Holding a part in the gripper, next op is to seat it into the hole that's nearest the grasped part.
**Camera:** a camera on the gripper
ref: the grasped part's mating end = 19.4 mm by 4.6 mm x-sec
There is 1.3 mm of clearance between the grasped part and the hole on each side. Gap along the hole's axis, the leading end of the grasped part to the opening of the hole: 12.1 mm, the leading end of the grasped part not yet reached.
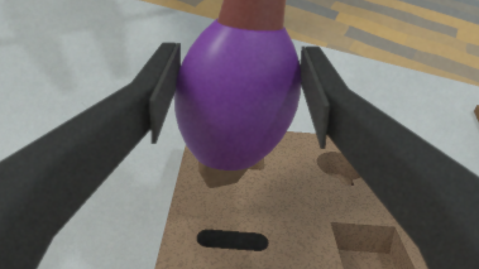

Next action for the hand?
Swing the part's rear end 5 degrees to the left, pivoting on its tip. Twist it 31 degrees clockwise, as seen from its rear end. Shift the part 5 mm to the right and 10 mm toward the viewer. Then guide it straight in.

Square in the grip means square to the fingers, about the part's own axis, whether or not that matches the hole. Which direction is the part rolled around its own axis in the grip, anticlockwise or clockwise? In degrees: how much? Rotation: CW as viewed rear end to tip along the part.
anticlockwise, 31 degrees

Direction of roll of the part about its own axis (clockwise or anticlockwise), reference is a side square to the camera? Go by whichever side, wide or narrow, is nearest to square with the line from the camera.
anticlockwise

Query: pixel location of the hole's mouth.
(232, 239)

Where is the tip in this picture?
(222, 183)

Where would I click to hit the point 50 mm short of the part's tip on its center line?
(249, 33)

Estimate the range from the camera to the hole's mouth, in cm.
14.3 cm

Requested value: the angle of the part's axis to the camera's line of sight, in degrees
56 degrees

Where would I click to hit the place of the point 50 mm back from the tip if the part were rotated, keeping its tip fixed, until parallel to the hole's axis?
(234, 33)

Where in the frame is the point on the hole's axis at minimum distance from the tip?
(235, 205)

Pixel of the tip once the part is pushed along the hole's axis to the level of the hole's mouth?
(219, 215)
